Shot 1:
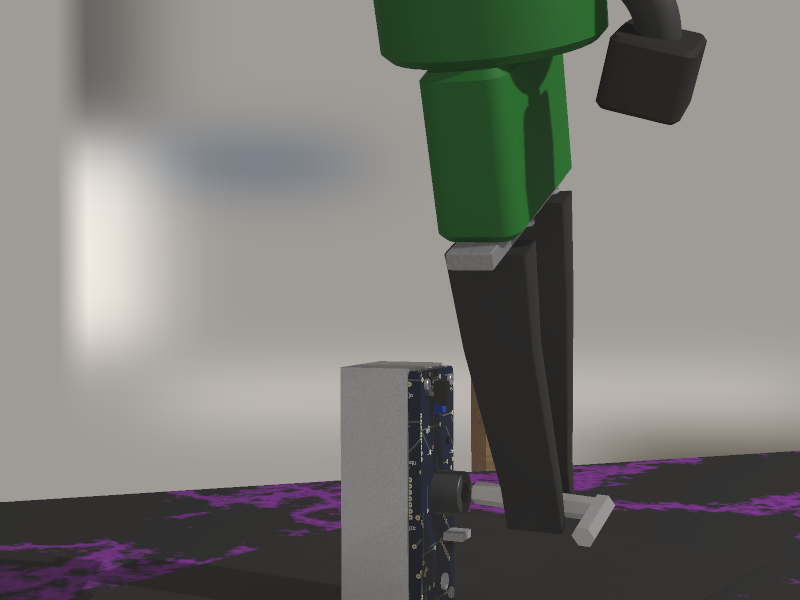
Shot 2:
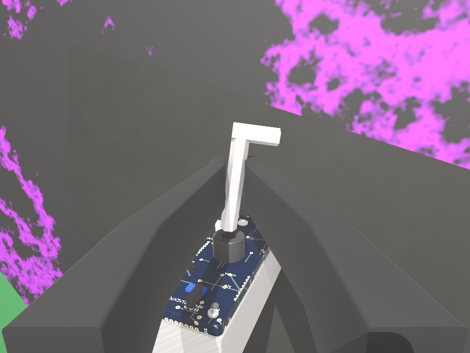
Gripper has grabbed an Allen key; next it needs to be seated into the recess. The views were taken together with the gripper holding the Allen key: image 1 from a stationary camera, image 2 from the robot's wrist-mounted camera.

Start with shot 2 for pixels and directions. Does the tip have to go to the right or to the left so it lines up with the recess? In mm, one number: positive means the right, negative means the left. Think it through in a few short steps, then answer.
Tip at [228, 228], recess at [228, 235]
Gap along the axis ≈ 4.3 mm
Pushed straight in, it lands at [228, 235]
Its miss has a component of 0.2 px to the left
Scale that way ≈ 1.85 px/mm
Offset = 0.2 / 1.85 = 0.1 mm
Answer: 0.1
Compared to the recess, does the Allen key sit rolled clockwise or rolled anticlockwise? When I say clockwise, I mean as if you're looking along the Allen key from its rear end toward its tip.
anticlockwise
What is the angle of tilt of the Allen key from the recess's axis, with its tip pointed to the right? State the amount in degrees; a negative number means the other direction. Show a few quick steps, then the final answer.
Tip at [228, 228]
50 mm back along its center line: [240, 137]
If it were straight, that would be at [226, 136]
The difference has a component of 14.2 px to the right
At about 2.06 px/mm, that's 14.2 / 2.06 = 6.9 mm
Its rear end leans asin(6.9 / 50) = 8° that way, so its tip points to the left
Answer: -8
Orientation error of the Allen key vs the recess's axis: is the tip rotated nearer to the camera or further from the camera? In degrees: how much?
1° further
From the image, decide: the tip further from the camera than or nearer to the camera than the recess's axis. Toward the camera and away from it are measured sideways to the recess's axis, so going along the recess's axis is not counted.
nearer
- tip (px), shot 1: [474, 492]
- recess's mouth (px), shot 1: [465, 493]
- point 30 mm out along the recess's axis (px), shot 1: [537, 498]
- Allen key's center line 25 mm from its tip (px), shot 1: [532, 500]
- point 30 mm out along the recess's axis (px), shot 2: [227, 182]
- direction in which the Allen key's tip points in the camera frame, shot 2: [-0.13, 0.94, 0.32]
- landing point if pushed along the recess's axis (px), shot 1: [464, 491]
